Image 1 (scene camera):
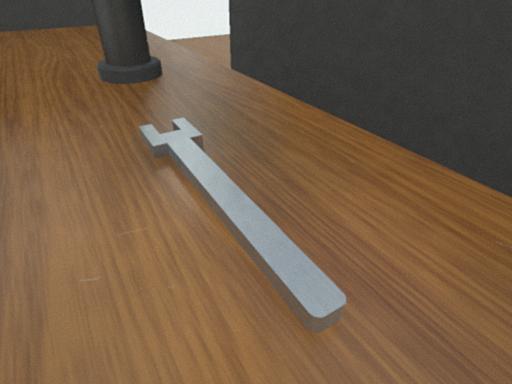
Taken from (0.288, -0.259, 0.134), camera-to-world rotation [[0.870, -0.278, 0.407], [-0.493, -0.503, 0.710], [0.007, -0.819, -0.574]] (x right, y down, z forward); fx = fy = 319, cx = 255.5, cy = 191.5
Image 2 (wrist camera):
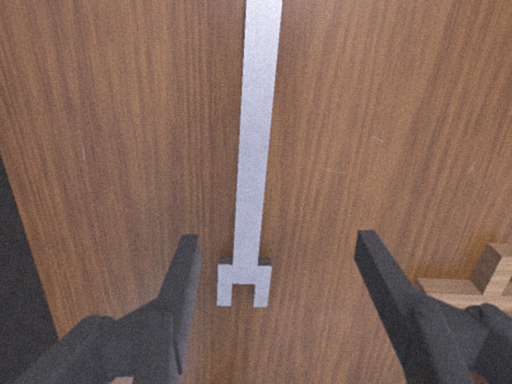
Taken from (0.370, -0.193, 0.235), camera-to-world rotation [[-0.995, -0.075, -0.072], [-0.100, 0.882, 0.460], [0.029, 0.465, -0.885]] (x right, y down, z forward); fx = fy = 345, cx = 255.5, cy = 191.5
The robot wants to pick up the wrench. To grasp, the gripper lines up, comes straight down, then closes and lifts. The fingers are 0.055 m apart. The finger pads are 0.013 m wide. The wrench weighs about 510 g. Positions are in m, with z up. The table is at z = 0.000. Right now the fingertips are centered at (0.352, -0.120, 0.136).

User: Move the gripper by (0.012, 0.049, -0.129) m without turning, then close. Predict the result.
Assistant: It's held firmly, and lifts cleanly.
